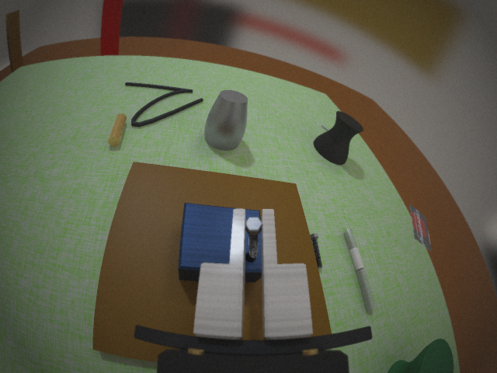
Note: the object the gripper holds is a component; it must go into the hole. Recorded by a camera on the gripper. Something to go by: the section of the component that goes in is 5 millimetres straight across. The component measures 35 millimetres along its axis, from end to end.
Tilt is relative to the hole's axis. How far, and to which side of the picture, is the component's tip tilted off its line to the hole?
17.1° to the right
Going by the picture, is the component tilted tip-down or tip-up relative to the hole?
tip-down
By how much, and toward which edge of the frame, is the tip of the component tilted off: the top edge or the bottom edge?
2.1° toward the bottom edge
